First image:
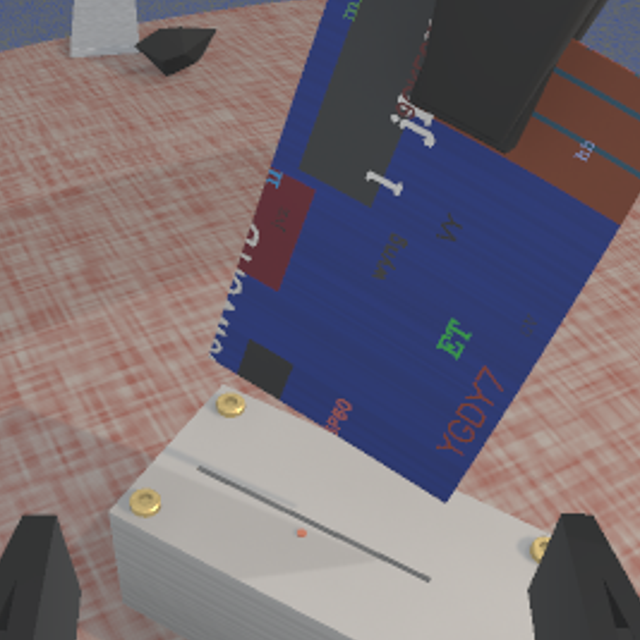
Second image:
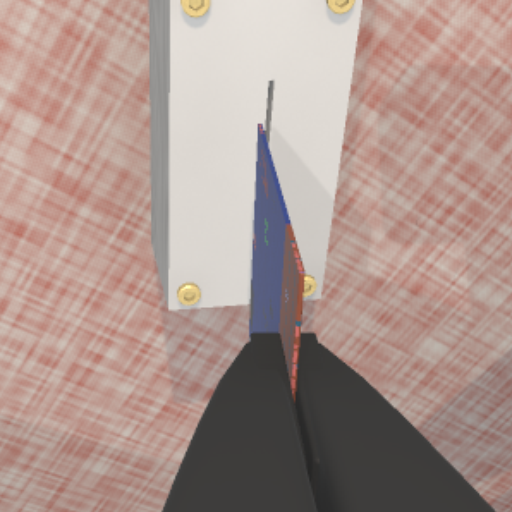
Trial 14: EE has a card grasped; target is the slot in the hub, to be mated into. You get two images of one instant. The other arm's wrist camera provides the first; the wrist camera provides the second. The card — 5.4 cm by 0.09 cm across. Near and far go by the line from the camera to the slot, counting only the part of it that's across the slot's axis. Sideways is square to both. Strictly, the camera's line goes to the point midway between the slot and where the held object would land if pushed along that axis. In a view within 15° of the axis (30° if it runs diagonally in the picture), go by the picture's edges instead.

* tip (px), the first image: (325, 428)
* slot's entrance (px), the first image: (309, 522)
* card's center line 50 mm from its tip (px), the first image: (426, 212)
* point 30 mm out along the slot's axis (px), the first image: (323, 421)
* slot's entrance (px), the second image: (263, 186)
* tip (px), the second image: (254, 238)
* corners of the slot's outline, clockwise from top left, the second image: (268, 84), (274, 84), (258, 273), (253, 274)
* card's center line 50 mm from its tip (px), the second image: (272, 329)
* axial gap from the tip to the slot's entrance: 21.0 mm
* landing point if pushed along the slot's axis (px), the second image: (237, 195)
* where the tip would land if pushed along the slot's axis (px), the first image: (315, 496)

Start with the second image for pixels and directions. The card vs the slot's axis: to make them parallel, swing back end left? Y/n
no

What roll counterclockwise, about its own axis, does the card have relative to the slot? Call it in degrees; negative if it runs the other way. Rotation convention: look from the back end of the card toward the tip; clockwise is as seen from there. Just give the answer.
0

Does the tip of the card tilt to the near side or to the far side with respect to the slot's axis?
far side

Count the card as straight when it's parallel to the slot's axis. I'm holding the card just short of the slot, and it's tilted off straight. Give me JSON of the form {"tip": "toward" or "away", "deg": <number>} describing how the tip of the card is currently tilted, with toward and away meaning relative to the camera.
{"tip": "away", "deg": 13}

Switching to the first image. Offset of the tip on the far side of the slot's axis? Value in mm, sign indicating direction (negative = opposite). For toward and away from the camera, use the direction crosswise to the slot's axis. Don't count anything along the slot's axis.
+6.9
